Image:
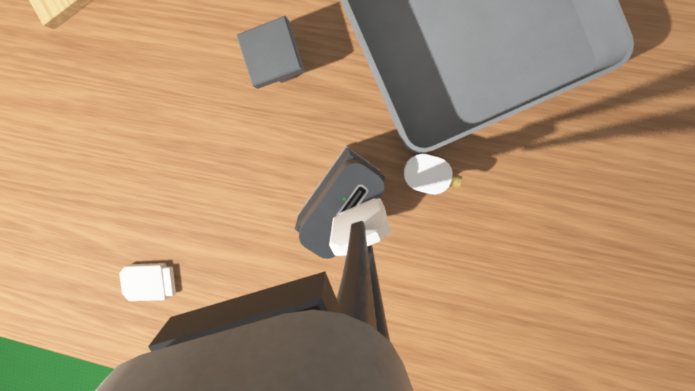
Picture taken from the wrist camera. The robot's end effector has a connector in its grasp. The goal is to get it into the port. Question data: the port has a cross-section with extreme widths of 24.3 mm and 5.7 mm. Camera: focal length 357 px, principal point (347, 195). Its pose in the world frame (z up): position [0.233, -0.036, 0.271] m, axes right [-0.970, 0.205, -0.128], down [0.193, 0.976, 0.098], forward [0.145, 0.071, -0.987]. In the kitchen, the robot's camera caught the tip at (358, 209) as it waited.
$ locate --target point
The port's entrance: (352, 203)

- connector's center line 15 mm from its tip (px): (359, 219)
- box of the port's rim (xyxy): [338, 186, 366, 220]
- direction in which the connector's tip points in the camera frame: [0.02, -0.32, 0.95]
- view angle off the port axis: 16°
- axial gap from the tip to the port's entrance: 11.2 mm
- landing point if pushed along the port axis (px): (356, 204)
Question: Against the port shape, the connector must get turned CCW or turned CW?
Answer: CCW
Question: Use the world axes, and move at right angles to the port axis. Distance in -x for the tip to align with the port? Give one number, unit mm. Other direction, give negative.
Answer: -2.8
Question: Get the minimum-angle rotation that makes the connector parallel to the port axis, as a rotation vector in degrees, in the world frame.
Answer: [4, -5, 2]
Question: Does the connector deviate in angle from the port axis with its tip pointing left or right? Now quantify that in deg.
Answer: right, 6°
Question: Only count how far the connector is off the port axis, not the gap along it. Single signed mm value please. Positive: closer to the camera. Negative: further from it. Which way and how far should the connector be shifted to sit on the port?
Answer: 1.4
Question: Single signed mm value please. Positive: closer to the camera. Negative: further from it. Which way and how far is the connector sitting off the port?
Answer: -1.4
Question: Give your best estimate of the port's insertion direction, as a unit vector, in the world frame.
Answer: [0.16, -0.17, -0.97]
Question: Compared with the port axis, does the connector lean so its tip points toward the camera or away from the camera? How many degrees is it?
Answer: toward, 3°
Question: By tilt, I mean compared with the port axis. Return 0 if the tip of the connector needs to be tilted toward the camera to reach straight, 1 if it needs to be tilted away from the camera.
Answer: 1
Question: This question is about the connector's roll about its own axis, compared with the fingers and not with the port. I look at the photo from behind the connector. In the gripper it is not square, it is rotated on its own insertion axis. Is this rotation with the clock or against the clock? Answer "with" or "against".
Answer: against
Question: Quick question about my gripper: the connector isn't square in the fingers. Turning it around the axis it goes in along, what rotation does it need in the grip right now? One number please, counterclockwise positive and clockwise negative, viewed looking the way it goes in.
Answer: -6°
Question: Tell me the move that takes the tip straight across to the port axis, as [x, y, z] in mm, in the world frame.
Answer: [2.8, -1.1, 0.6]
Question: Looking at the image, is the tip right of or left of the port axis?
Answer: right
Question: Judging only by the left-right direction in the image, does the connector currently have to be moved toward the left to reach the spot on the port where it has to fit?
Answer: Yes
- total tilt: 7°
